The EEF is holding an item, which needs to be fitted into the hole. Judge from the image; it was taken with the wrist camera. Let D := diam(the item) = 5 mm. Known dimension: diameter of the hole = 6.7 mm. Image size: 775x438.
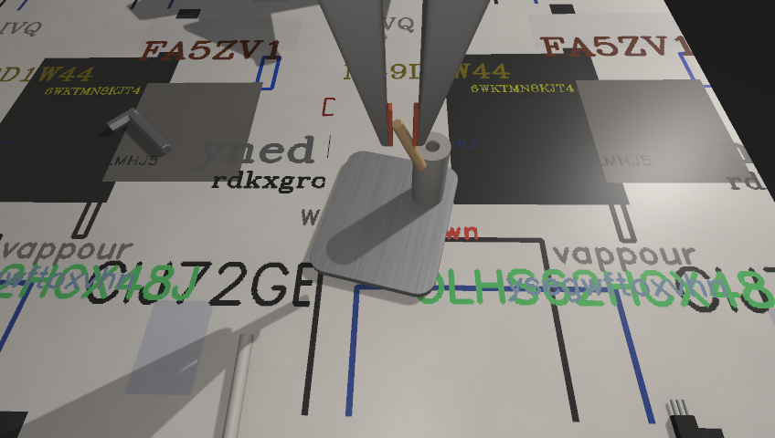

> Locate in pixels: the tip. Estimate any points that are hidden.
(421,166)
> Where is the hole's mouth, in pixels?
(432,145)
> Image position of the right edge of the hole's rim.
(439,146)
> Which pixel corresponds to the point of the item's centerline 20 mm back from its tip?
(406,139)
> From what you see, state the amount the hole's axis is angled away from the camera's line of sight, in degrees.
41
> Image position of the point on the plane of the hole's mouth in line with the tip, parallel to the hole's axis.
(421,173)
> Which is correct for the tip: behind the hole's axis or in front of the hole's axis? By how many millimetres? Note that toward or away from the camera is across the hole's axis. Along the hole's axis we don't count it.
17.1 mm in front
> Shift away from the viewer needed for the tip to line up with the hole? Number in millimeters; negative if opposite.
17.1
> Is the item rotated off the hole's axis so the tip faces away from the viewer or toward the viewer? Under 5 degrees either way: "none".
none
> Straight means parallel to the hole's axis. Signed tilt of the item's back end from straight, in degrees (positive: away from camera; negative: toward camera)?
-3°
